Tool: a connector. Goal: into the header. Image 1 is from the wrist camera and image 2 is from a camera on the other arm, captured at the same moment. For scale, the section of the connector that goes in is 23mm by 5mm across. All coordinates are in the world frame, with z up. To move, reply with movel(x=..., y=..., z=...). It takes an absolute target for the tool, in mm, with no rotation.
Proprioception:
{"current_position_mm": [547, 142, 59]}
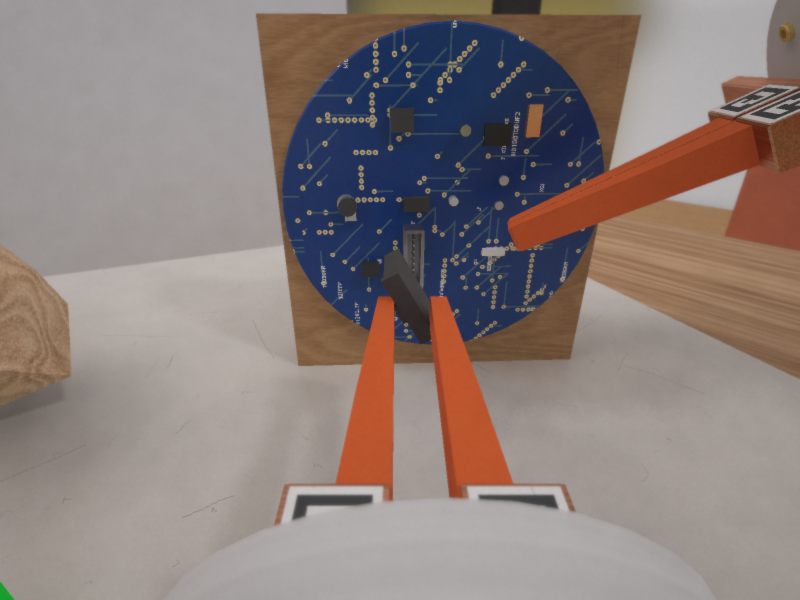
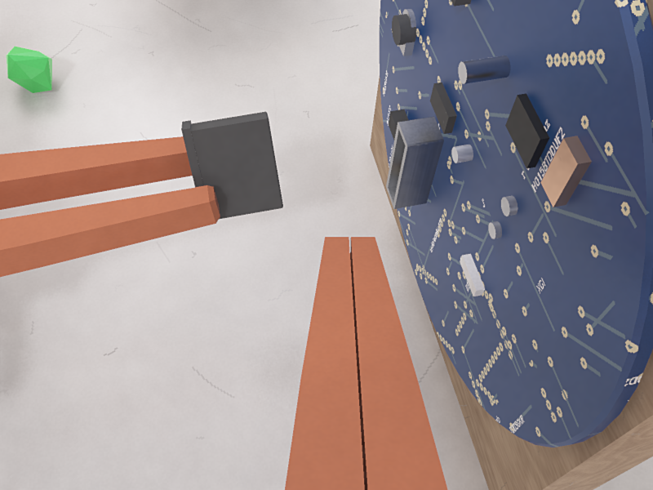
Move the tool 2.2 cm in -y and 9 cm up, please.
movel(x=547, y=120, z=149)
